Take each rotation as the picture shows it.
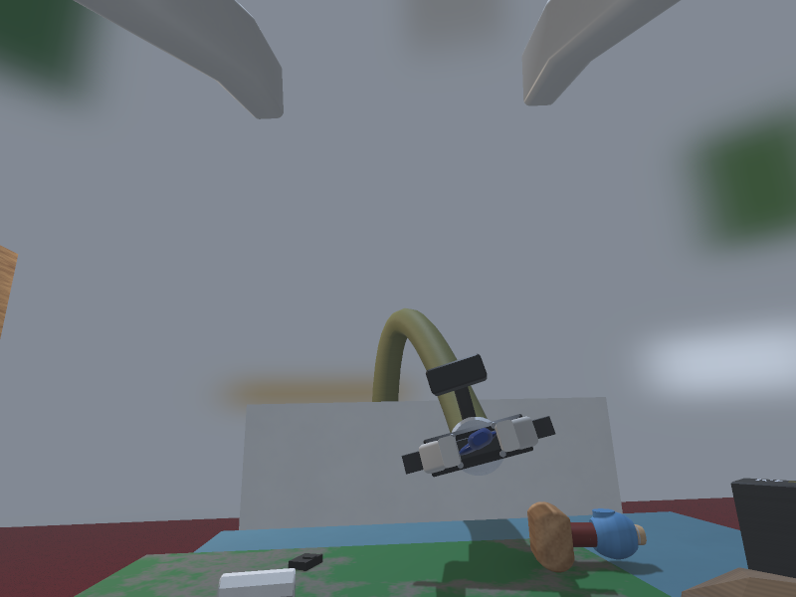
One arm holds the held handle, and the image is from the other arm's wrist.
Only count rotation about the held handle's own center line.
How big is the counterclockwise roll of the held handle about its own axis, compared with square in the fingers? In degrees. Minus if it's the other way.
14

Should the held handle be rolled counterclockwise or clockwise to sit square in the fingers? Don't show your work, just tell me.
clockwise
